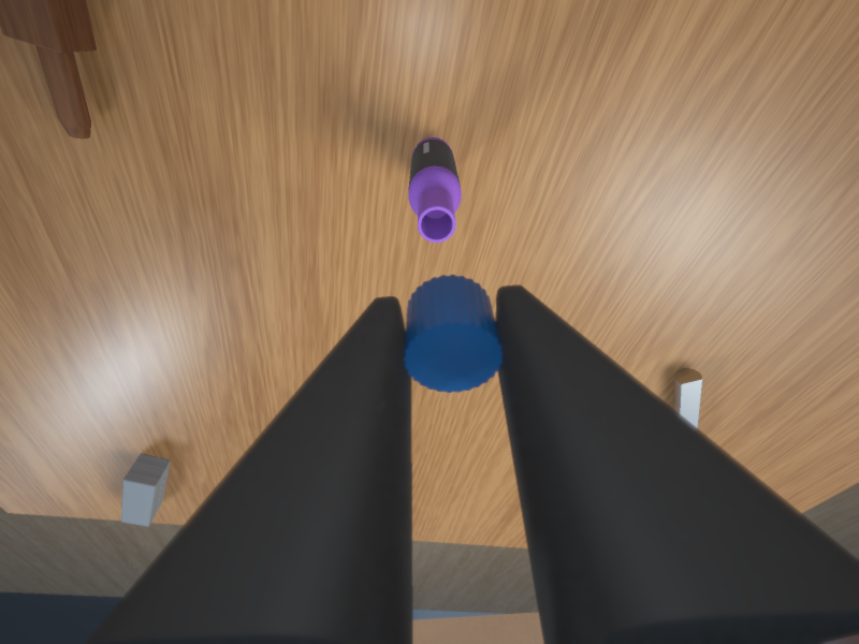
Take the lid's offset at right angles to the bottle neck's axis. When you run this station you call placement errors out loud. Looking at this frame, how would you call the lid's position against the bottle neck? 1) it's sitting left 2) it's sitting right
2

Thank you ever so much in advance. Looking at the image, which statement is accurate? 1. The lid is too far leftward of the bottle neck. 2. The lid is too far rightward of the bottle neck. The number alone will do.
2

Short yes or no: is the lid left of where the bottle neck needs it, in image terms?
No
